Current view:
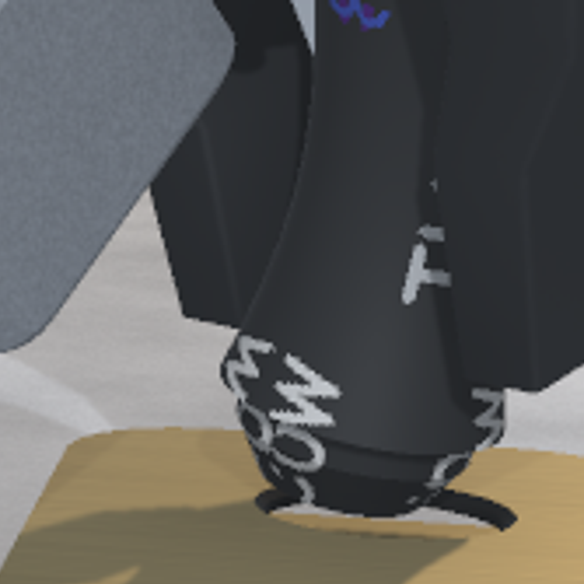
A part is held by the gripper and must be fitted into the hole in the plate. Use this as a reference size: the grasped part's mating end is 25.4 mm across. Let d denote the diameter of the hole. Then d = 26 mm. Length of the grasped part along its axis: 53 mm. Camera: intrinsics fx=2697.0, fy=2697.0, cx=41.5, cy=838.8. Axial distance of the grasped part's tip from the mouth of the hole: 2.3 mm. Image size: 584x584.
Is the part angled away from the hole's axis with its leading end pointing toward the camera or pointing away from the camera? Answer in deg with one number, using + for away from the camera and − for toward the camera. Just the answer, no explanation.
8

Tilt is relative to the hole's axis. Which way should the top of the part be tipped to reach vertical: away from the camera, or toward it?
away

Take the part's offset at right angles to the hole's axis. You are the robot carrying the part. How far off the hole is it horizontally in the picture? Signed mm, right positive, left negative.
-4.9 mm

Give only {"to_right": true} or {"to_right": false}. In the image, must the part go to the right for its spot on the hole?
{"to_right": true}

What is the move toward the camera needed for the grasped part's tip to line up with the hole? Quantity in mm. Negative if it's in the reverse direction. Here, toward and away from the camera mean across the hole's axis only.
0.3

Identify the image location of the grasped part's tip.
(340,483)

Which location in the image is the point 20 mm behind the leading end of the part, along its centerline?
(385,304)

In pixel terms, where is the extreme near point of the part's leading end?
(335,511)

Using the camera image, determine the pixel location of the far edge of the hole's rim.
(386,483)

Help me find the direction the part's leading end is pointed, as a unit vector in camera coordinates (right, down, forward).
[-0.18, 0.86, 0.47]

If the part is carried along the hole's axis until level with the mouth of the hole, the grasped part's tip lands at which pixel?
(339,504)

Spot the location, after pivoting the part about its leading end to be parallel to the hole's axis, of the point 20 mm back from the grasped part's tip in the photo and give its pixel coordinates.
(356,294)

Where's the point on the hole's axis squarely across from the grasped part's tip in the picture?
(386,486)

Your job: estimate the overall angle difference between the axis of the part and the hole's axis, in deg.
12
